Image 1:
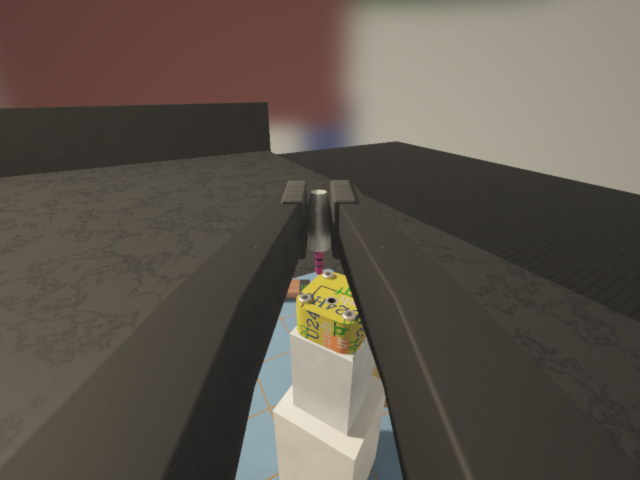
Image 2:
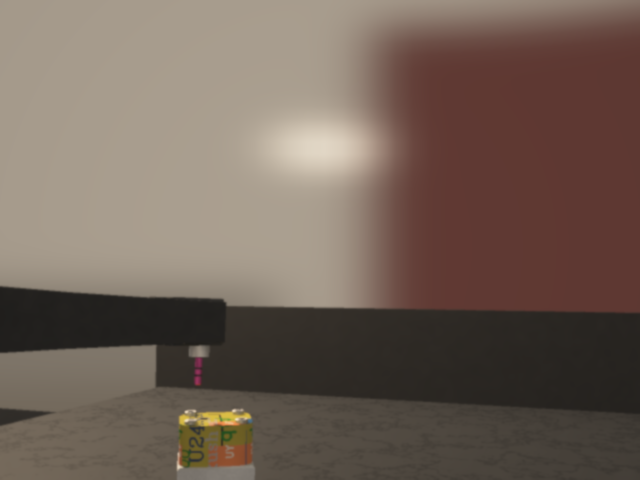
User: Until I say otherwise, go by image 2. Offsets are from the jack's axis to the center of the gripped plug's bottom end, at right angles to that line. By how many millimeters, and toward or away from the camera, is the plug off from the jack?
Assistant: 5.3 mm away from the camera.
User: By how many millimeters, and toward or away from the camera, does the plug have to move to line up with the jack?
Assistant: 5.3 mm toward the camera.
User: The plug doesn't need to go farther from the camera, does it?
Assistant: No, it doesn't.
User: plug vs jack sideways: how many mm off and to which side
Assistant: 3.3 mm, left
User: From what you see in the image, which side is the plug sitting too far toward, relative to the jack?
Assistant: The left
